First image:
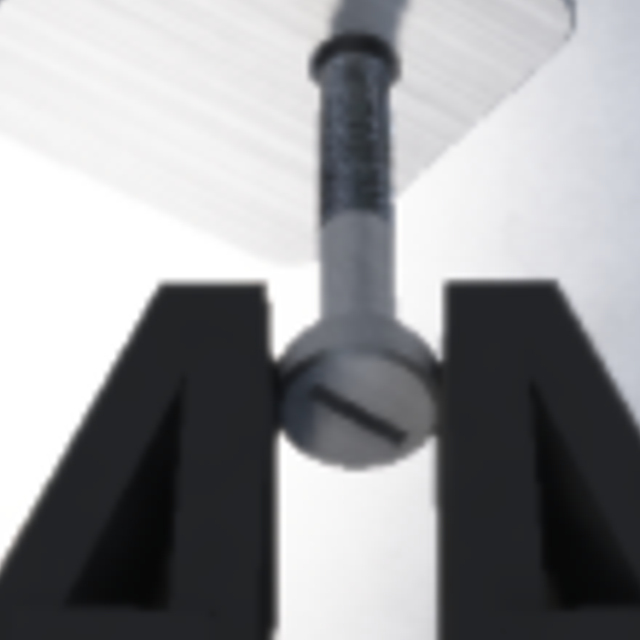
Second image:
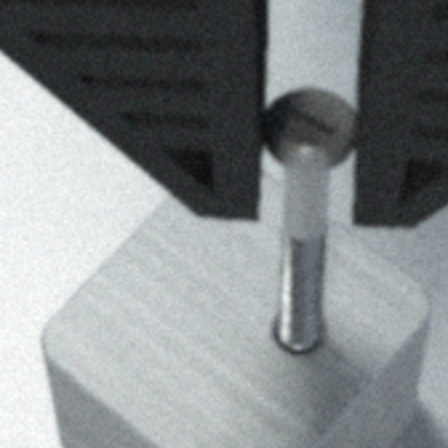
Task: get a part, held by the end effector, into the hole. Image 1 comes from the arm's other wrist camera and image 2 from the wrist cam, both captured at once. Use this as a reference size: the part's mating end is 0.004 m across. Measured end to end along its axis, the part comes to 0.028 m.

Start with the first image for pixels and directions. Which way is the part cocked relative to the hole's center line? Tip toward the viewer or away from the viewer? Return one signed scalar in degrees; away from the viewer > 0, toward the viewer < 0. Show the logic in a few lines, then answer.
Tip at (354, 80)
20 mm back along its center line: (356, 306)
If it were straight, that would be at (354, 366)
The difference has a component of 52.8 px toward the viewer
At about 13.04 px/mm, that's 52.8 / 13.04 = 4.0 mm
Its tail end leans asin(4.0 / 20) = 12° that way, so its tip points away from the viewer
Final answer: 12
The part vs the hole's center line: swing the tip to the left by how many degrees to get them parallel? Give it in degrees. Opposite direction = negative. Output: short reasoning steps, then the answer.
Tip at (354, 80)
20 mm back along its center line: (356, 306)
If it were straight, that would be at (354, 366)
The difference has a component of 2.1 px to the right
At about 20.75 px/mm, that's 2.1 / 20.75 = 0.1 mm
Its tail end leans asin(0.1 / 20) = 0° that way
Final answer: 0
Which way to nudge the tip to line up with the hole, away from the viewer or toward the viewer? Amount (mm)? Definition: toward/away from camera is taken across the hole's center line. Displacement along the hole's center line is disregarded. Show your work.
The first image: tip at (354, 80), hole at (354, 66)
The second image: tip at (299, 332), hole at (299, 329)
Let g be the gap along the axis, d the offset away from the first image's camera, and s the offset to the right in the first image
s ≈ 0.0 mm
In the first image it looks 0.8 mm out along the axis: 0.69 g + 0.72 d = 0.8
In the second image it looks -0.3 mm out along the axis: 0.45 g - 0.89 d = -0.3
Solving: g = 0.5 mm, d = 0.6 mm
Final answer: 0.6 mm toward
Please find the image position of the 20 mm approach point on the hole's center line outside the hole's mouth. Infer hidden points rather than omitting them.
(354, 350)
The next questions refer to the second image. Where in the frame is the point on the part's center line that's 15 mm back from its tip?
(304, 222)
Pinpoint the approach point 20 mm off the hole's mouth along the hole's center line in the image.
(304, 218)
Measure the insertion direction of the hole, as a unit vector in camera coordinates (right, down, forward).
[0.02, 0.57, 0.82]
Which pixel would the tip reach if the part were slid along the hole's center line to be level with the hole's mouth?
(299, 335)
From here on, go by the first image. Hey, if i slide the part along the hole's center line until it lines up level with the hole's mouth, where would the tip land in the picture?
(354, 73)
